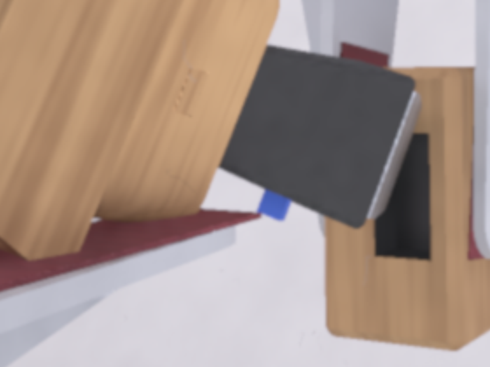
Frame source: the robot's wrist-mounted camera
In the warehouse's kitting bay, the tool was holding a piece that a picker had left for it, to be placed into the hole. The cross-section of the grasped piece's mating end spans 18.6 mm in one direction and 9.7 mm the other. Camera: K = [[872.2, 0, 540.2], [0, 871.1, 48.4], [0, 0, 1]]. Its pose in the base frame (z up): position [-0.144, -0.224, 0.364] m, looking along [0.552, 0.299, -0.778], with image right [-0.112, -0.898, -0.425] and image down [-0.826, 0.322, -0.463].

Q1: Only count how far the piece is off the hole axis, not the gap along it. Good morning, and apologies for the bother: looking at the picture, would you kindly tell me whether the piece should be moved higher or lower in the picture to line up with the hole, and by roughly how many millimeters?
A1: Lower, by 7 mm
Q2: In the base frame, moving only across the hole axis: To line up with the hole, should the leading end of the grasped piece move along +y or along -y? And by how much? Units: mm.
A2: 1 mm +y
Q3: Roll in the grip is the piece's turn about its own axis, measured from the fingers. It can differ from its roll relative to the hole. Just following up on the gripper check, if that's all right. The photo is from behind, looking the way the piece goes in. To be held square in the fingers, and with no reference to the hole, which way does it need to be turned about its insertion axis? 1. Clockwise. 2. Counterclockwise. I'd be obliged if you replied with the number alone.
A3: 2
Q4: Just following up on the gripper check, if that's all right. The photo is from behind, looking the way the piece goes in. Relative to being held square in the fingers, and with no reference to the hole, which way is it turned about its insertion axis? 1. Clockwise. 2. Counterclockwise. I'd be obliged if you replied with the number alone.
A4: 1
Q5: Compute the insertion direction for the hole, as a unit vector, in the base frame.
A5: [0.45, -0.07, -0.89]
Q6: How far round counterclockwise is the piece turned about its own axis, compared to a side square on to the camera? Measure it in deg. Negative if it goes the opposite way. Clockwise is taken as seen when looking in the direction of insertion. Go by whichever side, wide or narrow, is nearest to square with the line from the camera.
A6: -2
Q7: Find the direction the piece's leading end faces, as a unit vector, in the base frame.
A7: [0.22, 0.01, -0.98]
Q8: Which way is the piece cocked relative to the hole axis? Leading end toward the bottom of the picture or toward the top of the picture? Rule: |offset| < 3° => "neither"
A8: Down
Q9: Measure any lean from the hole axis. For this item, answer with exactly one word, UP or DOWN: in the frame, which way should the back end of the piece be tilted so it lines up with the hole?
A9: DOWN
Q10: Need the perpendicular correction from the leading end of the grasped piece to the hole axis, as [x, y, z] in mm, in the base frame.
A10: [-6.4, 1.5, -3.3]
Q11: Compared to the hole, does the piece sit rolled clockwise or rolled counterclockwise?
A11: Clockwise
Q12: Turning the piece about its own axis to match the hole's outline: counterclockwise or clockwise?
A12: Counterclockwise
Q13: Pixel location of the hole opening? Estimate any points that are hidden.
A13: (401,195)
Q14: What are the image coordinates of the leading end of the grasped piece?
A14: (381,149)
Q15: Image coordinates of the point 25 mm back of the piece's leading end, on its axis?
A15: (270,114)
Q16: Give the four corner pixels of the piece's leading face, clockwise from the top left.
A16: (378,92), (422,106), (384,209), (340,192)
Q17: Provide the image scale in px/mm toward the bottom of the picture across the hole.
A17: 6.7
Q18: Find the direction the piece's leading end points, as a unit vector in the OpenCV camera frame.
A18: [0.38, 0.27, 0.88]
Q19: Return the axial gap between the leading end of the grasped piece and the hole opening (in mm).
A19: 4
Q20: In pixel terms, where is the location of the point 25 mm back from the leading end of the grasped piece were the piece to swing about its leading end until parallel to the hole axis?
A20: (265,168)
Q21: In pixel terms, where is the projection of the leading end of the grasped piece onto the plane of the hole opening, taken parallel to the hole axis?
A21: (396,147)
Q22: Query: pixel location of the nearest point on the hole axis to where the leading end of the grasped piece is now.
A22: (386,199)
